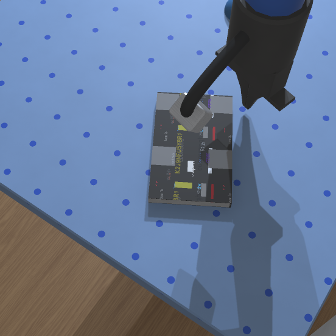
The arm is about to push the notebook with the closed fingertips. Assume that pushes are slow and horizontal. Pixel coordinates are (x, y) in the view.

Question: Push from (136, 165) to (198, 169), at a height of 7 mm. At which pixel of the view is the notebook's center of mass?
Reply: (192, 147)

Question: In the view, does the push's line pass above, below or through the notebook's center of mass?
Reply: Below it

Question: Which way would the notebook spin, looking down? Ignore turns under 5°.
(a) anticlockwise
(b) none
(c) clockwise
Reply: a
